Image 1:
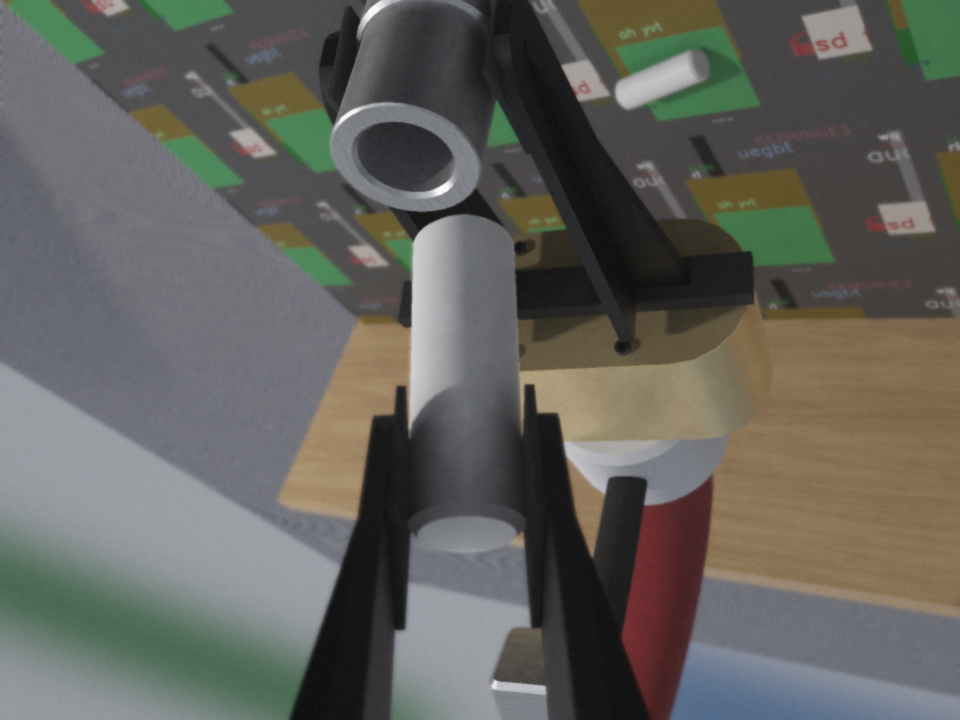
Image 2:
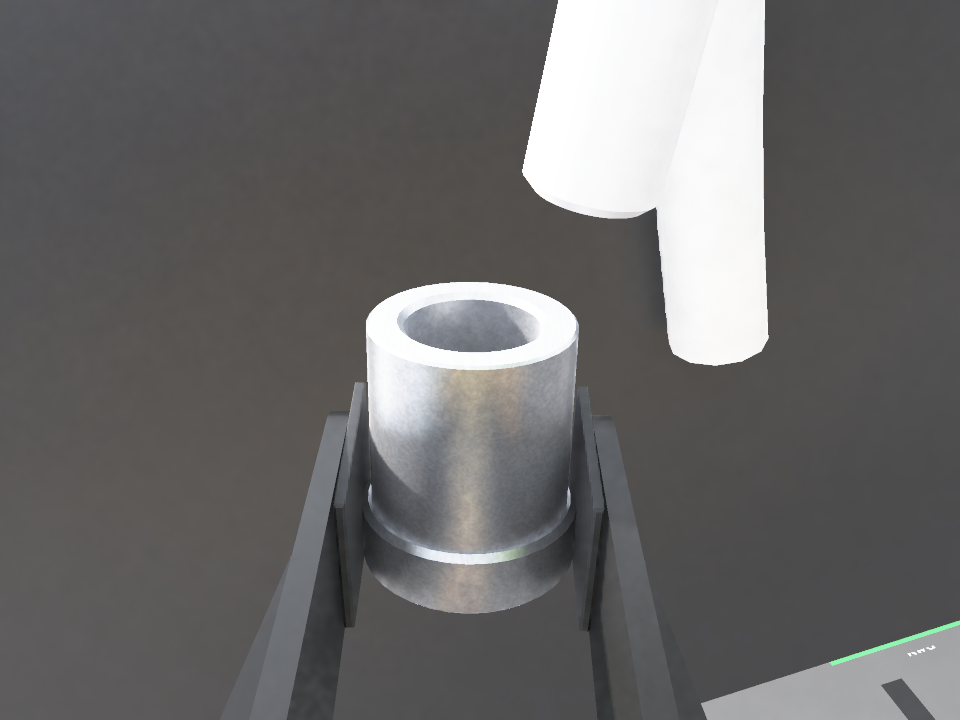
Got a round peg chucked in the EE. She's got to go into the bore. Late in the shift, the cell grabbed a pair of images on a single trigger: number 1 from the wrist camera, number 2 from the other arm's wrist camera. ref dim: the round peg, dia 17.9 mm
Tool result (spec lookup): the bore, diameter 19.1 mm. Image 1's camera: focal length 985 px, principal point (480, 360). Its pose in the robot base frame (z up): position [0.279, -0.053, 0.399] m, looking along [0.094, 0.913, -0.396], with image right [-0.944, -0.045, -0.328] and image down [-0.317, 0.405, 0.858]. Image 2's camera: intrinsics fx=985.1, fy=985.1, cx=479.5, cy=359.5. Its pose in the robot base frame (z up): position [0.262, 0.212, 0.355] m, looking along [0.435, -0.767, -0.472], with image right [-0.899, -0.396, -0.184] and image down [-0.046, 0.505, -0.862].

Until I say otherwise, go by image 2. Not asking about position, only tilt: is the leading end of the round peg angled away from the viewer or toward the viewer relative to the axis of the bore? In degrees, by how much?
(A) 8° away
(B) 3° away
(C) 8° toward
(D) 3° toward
B

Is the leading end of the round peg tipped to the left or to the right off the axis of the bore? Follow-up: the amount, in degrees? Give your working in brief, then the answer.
Leading end at (588, 194)
20 mm back along its center line: (628, 36)
If it were straight, that would be at (600, 31)
The difference has a component of 28.1 px to the right
At about 8.5 px/mm, that's 28.1 / 8.5 = 3.3 mm
Its tail end leans asin(3.3 / 20) = 9° that way, so its leading end points to the left
=> 9° left

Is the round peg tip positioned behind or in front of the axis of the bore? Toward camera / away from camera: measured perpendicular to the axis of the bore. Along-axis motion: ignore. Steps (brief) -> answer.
Image 2: leading end at (588, 194), bore at (472, 319)
Image 1: leading end at (463, 241), bore at (405, 161)
Let g be the gap along the axis, d the offset away from image 2's camera, and s the offset to the right in image 2
s ≈ 14.7 mm
In image 2 it looks 16.2 mm out along the axis: 0.92 g + 0.4 d - 0.02 s = 16.2
In image 1 it looks 10.5 mm out along the axis: 0.75 g - 0.57 d - 0.33 s = 10.5
Solving: g = 18.9 mm, d = -2.1 mm
=> In front

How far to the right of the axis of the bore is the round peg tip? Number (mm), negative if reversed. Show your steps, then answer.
Leading end at (588, 194), bore at (472, 319)
Gap along the axis ≈ 18.9 mm
Pushed straight in, it lands at (579, 330)
Its miss has a component of 106.9 px to the right
Scale that way ≈ 7.29 px/mm
Offset = 106.9 / 7.29 = 14.7 mm
=> 14.7

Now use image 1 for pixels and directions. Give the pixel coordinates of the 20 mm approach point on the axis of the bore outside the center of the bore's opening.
(383, 243)

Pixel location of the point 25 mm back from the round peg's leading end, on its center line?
(465, 360)

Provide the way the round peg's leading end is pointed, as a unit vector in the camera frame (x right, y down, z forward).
[-0.02, -0.86, 0.52]

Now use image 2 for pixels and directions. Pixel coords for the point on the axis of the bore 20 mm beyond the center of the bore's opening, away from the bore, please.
(475, 178)

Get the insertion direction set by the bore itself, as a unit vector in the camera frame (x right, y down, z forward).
[-0.02, 0.90, 0.44]

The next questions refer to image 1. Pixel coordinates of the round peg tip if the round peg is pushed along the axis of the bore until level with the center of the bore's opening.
(480, 163)
